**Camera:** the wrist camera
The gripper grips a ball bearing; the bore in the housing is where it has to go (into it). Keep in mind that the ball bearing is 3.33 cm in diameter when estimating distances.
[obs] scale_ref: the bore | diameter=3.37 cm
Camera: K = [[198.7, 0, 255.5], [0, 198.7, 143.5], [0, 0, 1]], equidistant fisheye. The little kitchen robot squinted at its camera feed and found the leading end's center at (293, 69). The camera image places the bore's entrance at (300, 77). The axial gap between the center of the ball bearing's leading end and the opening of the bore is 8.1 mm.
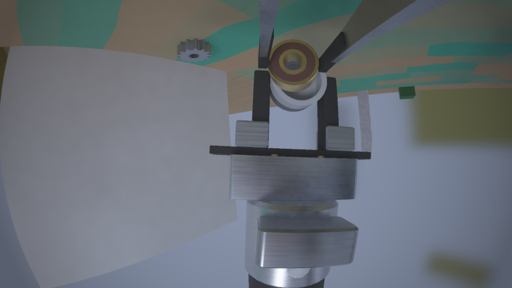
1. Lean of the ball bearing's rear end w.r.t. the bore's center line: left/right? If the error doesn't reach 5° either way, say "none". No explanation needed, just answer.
Left
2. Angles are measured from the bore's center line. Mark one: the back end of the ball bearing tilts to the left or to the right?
left
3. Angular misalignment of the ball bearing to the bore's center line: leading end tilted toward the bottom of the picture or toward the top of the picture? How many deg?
1° down
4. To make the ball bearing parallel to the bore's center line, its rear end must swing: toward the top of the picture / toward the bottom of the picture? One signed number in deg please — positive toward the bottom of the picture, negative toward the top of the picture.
1
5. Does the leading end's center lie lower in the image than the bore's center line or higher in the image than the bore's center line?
Higher
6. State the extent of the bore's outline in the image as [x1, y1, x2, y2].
[277, 57, 321, 99]
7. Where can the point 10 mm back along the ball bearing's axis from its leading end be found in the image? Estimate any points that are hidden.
(293, 63)
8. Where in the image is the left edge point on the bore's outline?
(277, 76)
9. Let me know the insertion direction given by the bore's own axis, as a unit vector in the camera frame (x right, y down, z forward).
[-0.02, -0.01, 1.00]
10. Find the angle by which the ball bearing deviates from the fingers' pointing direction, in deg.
12
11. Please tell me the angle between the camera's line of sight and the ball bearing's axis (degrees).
22
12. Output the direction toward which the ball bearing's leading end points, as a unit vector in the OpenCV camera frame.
[0.19, 0.01, 0.98]
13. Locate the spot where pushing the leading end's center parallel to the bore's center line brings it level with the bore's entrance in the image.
(291, 73)
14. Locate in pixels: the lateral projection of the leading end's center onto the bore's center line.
(302, 74)
